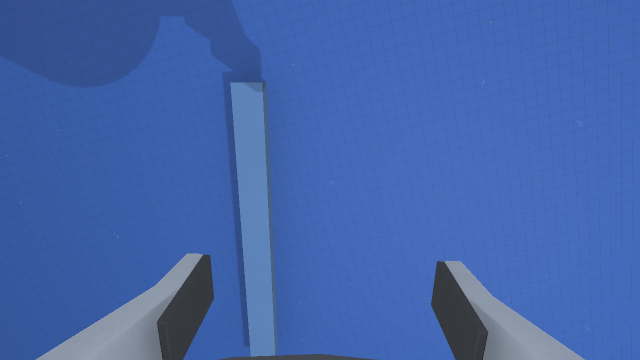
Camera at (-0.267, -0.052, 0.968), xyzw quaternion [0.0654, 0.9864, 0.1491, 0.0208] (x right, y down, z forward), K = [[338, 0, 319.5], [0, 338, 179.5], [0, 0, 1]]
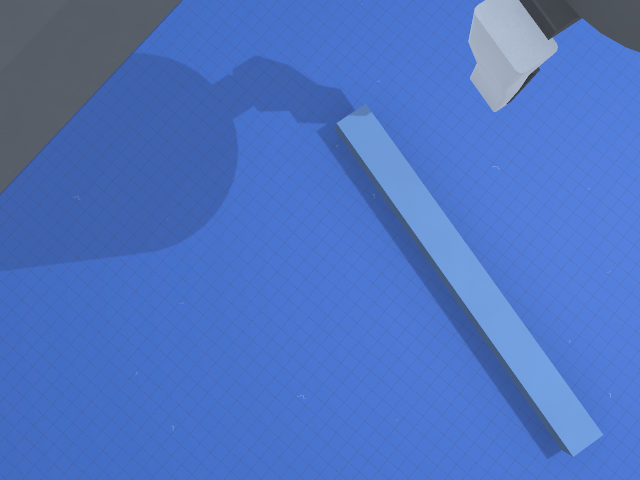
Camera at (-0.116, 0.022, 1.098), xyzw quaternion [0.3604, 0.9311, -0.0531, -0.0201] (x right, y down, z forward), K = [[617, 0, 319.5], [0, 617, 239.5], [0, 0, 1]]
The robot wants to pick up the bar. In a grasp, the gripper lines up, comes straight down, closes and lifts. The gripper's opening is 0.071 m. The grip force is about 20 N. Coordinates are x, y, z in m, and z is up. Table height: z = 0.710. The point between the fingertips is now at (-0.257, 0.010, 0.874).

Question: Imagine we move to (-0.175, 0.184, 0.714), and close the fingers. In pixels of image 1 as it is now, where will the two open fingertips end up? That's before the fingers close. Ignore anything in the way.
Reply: (224, 349) and (300, 351)

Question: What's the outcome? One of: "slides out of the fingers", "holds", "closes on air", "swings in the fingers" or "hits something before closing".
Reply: holds

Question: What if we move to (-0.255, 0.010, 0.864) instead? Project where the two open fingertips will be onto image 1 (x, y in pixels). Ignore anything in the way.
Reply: (214, 261) and (417, 266)

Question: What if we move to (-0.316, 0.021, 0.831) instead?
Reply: (377, 229) and (539, 233)

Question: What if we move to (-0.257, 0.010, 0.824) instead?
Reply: (247, 215) and (401, 219)

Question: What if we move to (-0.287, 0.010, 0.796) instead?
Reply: (312, 188) and (445, 191)

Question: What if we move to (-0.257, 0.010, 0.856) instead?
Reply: (228, 249) and (418, 254)

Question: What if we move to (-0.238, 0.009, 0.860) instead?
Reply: (173, 259) and (368, 264)
